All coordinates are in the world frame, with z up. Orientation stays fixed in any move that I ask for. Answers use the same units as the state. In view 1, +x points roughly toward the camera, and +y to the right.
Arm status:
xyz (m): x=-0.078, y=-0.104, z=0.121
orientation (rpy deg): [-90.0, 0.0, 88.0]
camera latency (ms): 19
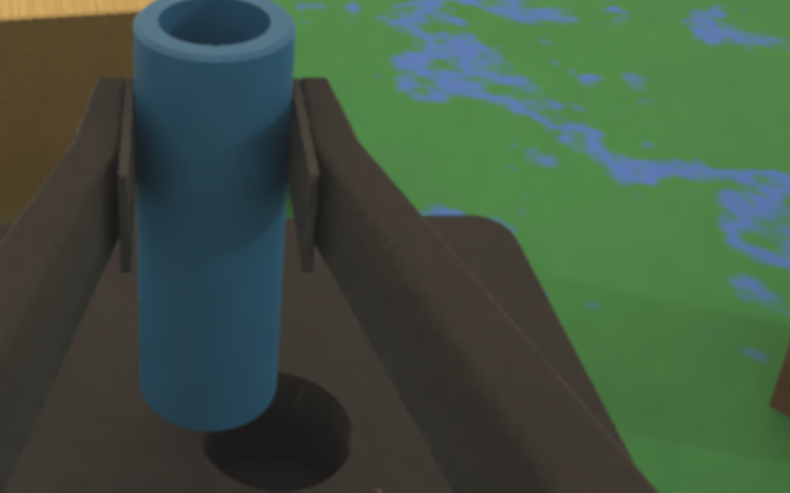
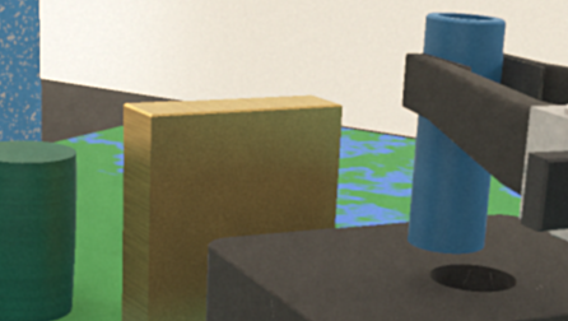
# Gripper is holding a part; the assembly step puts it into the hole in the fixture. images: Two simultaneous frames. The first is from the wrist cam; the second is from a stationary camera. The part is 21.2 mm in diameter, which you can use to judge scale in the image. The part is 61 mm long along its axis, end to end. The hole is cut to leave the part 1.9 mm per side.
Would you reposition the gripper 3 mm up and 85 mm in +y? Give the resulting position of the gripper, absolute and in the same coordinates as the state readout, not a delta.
x=-0.078, y=-0.019, z=0.124
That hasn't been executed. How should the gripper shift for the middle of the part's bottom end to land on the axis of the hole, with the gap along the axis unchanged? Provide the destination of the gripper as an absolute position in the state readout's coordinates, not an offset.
x=-0.079, y=-0.093, z=0.121
